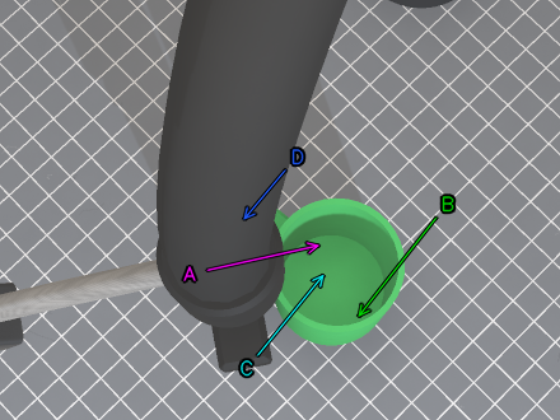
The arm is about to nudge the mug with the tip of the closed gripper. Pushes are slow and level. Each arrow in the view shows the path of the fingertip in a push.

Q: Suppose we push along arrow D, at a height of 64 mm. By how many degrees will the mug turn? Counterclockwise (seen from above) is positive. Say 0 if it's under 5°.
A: 25
